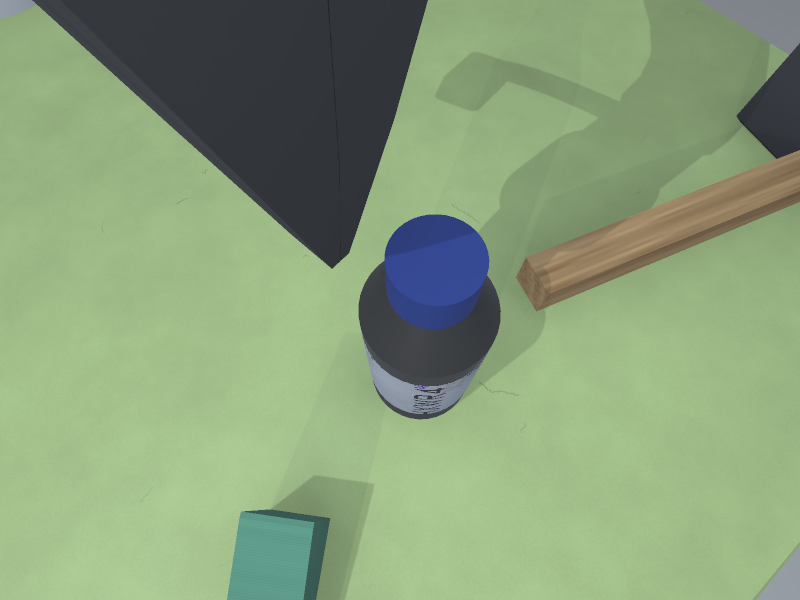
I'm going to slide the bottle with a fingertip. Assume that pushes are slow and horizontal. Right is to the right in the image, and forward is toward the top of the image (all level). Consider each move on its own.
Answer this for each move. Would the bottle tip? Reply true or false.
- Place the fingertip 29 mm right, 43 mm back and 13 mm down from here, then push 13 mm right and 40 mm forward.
true
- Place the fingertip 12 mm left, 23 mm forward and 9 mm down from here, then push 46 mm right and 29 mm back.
true
